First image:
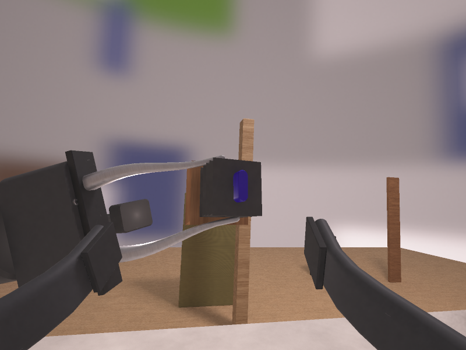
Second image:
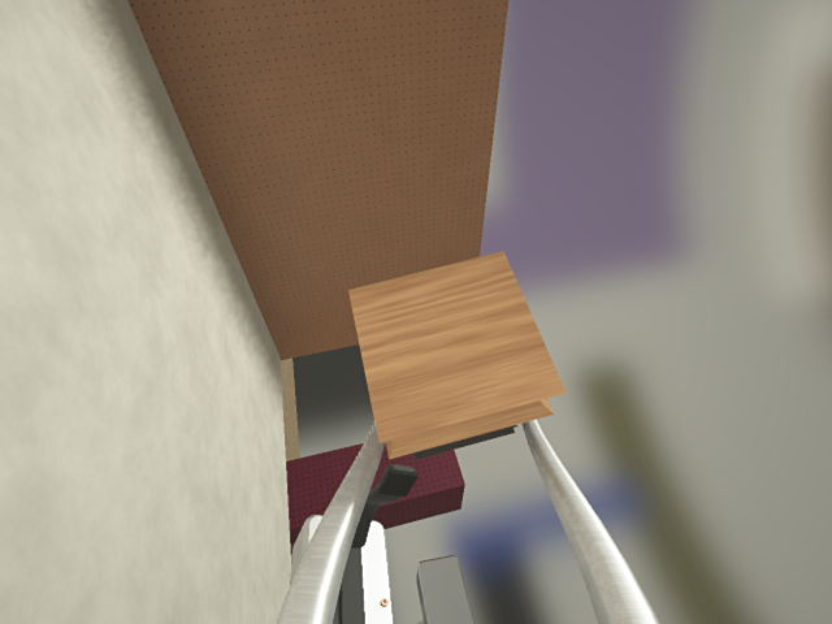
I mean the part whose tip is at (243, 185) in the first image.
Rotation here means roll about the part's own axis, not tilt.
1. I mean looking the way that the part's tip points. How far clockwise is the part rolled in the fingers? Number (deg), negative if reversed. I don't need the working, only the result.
-16
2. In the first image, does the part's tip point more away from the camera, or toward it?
Toward
